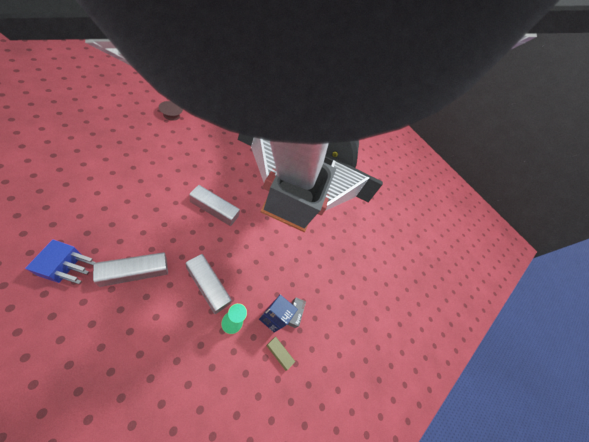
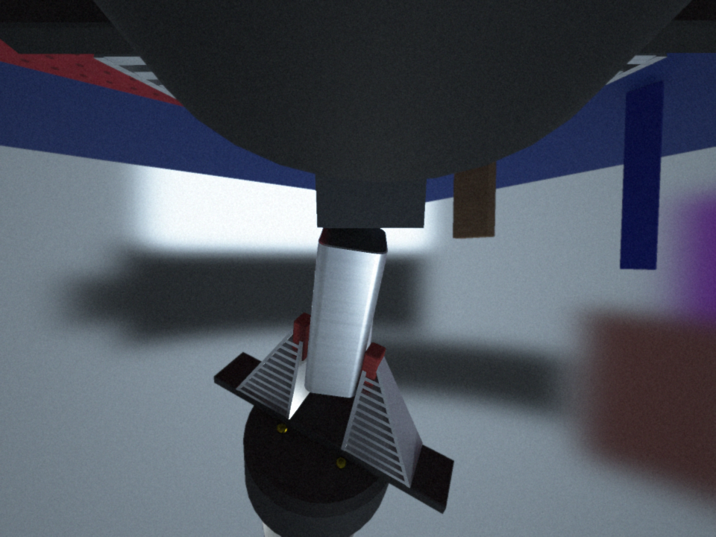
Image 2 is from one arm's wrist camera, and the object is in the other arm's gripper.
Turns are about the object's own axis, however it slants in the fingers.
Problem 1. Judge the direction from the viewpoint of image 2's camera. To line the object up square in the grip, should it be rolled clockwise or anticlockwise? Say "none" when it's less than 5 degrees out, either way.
Clockwise

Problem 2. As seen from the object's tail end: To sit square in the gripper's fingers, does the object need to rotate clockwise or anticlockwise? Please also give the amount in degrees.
Anticlockwise, 23 degrees

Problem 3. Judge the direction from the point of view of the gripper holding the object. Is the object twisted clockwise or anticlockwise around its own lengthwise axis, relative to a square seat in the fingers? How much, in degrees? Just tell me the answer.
Clockwise, 23 degrees

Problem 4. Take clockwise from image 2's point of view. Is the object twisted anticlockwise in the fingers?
Yes

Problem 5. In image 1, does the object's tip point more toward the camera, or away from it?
Away
